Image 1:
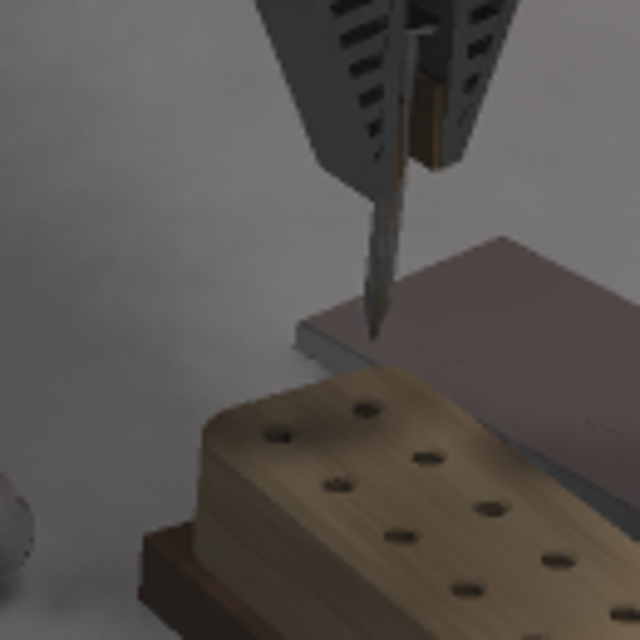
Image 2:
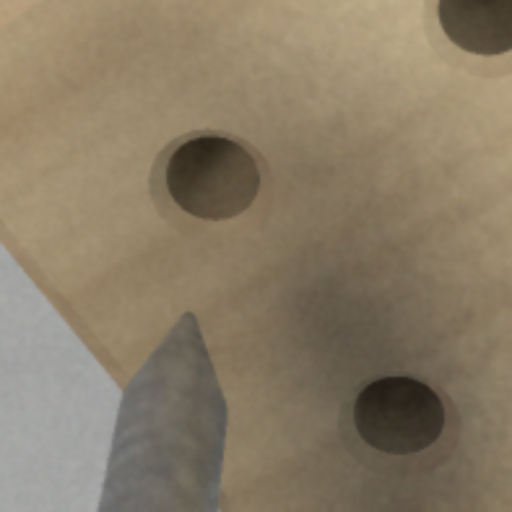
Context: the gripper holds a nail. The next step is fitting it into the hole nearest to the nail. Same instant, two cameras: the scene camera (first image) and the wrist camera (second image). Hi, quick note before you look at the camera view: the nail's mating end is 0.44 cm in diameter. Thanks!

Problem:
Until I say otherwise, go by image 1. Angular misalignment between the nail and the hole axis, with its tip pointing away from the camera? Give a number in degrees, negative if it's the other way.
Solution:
0
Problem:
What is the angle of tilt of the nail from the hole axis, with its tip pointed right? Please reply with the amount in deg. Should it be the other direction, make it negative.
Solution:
0
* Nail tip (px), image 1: (373, 341)
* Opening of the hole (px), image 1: (366, 407)
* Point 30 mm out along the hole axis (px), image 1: (385, 232)
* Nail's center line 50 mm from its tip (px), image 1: (407, 34)
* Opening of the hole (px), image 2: (211, 186)
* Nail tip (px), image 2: (188, 318)
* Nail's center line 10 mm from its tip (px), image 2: (164, 466)
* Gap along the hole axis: 11.5 mm
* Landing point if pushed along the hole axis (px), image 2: (209, 187)
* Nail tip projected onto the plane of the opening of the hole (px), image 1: (365, 406)
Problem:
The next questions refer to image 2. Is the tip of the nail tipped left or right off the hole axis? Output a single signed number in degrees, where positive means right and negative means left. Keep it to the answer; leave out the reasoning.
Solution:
0
